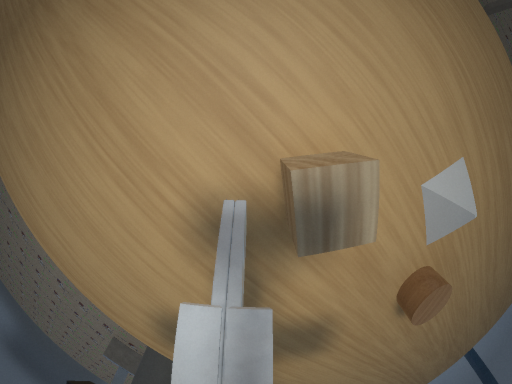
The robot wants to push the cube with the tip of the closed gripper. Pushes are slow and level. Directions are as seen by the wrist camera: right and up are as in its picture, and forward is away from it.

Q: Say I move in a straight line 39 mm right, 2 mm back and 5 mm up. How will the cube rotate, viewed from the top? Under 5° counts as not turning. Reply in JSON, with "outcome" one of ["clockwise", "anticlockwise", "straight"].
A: {"outcome": "straight"}

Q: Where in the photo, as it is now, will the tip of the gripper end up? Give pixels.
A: (310, 197)

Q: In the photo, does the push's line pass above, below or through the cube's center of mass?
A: Through it

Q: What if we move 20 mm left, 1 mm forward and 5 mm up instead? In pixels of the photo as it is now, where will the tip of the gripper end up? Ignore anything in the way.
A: (199, 197)

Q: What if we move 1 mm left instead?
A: (233, 207)

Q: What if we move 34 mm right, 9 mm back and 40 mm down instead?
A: (301, 285)

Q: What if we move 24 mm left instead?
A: (191, 206)

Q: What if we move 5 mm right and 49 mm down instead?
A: (246, 293)
